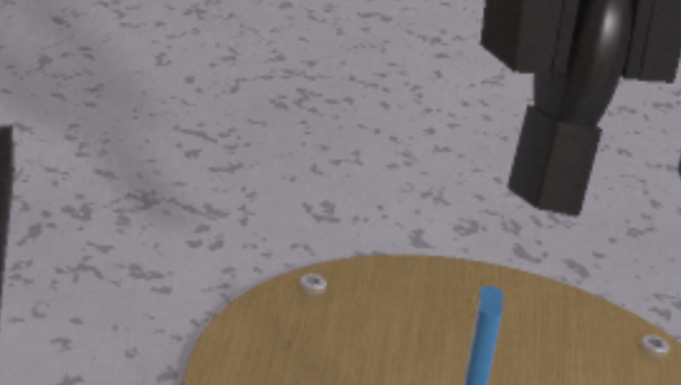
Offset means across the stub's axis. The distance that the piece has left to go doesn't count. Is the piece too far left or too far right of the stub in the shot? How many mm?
Right, 5.0 mm

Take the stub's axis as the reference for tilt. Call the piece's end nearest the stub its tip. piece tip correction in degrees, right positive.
3

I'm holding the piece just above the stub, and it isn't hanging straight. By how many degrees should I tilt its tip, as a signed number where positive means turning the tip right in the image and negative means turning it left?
3°

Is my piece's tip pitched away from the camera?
No.

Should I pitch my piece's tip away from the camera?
Yes.

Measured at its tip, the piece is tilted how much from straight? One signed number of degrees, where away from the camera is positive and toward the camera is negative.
-18°
